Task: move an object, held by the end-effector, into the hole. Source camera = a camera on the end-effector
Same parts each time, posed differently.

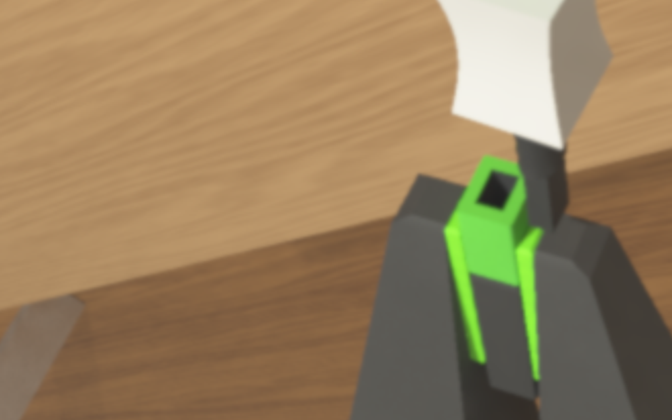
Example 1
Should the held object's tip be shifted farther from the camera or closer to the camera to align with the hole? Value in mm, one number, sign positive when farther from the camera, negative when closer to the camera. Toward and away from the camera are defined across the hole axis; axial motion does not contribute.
5

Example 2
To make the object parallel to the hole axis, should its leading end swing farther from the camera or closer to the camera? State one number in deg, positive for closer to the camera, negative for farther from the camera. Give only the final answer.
0

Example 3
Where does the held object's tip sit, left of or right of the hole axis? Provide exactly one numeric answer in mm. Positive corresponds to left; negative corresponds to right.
-6

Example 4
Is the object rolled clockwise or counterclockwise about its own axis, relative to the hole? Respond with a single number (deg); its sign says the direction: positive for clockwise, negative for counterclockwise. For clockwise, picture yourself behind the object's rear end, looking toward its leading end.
4
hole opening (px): (497, 189)
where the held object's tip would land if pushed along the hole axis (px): (549, 215)
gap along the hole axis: 0 mm

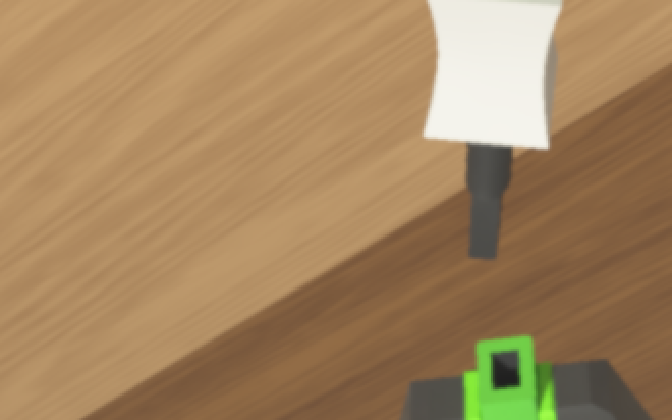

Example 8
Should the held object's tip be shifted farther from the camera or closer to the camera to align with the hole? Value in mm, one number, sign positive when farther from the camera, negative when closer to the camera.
-1

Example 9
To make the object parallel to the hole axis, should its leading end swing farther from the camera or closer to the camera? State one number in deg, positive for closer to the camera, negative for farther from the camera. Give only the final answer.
-5

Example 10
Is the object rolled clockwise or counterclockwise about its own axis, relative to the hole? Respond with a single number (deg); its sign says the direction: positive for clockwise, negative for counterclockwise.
8
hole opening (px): (505, 369)
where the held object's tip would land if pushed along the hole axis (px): (505, 360)
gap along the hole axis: 28 mm

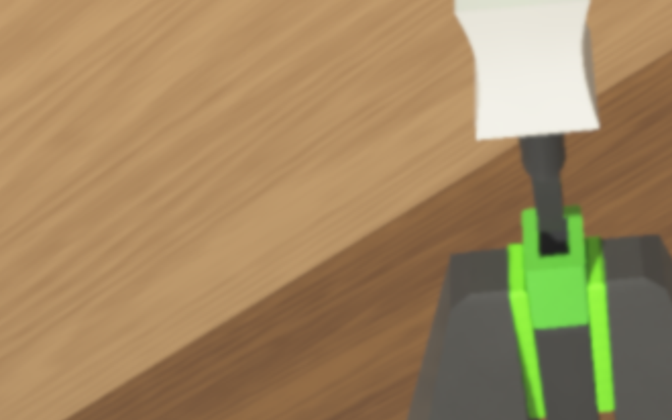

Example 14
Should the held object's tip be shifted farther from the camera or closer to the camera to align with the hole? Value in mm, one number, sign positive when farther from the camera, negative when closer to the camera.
0

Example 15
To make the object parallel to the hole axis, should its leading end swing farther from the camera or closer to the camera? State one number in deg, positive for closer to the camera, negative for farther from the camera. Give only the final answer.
0

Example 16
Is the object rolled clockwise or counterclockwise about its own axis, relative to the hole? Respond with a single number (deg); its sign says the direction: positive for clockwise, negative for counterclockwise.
0
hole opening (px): (553, 237)
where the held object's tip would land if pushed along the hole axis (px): (553, 235)
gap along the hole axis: 4 mm

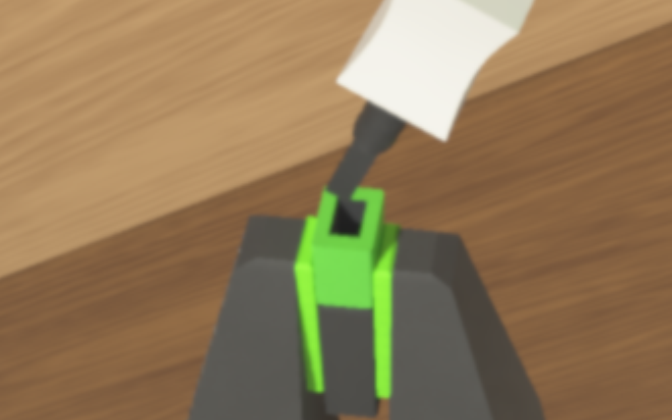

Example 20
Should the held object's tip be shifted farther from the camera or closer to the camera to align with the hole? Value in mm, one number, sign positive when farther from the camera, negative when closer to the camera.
0

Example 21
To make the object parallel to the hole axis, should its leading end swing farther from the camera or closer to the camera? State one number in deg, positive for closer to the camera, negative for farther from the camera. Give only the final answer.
5

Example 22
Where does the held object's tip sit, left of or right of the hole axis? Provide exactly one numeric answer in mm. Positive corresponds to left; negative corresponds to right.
0

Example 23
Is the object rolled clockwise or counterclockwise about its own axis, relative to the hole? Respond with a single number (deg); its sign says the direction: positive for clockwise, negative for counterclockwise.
13
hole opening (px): (348, 217)
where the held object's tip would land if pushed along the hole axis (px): (345, 217)
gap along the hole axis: 7 mm
